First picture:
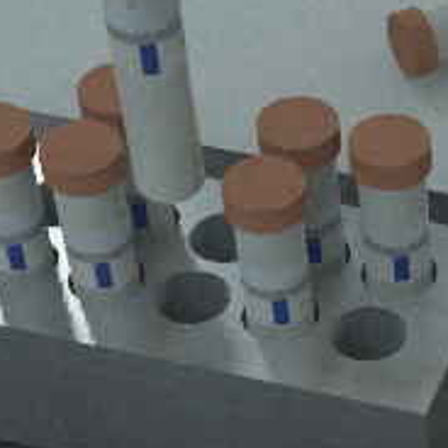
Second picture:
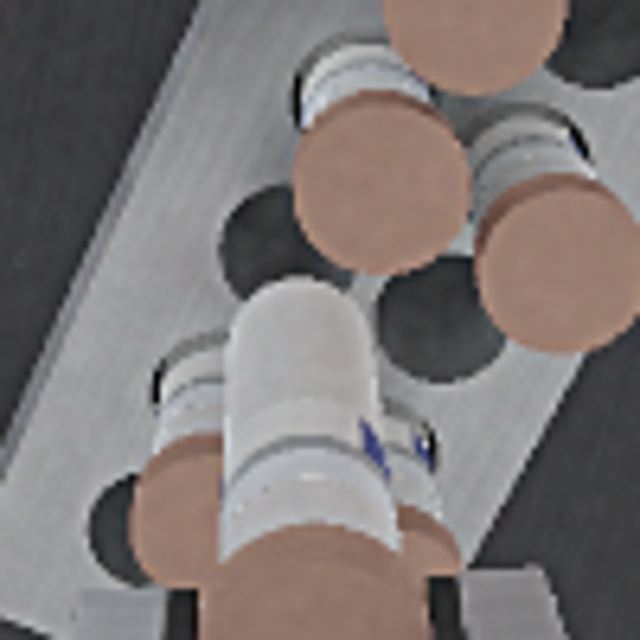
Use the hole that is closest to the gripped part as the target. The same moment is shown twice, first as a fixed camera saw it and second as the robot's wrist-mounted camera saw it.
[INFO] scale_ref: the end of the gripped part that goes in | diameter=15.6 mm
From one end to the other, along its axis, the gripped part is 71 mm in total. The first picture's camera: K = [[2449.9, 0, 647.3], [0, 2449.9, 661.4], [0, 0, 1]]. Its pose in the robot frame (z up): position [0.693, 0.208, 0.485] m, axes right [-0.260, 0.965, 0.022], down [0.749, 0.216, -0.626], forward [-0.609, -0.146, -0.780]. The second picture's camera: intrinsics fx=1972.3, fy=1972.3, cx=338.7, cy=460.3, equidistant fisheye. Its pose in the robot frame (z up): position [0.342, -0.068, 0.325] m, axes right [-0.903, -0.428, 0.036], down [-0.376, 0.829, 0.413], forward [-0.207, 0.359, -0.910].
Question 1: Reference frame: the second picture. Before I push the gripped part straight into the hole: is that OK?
Yes. It's lined up and straight, so slide it straight in.
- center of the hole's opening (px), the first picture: [192, 297]
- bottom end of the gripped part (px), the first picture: [171, 182]
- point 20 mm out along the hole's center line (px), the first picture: [182, 232]
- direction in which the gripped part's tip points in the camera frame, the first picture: [-0.02, 0.63, 0.78]
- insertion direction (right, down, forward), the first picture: [-0.02, 0.63, 0.78]
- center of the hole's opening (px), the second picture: [290, 251]
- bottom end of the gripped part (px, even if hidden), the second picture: [299, 342]
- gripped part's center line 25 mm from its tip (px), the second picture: [303, 432]
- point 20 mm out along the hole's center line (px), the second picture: [292, 304]
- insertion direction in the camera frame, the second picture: [-0.04, -0.41, 0.91]
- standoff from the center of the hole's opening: 34 mm
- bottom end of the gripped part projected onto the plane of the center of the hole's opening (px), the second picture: [294, 246]
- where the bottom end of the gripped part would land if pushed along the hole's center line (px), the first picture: [189, 295]
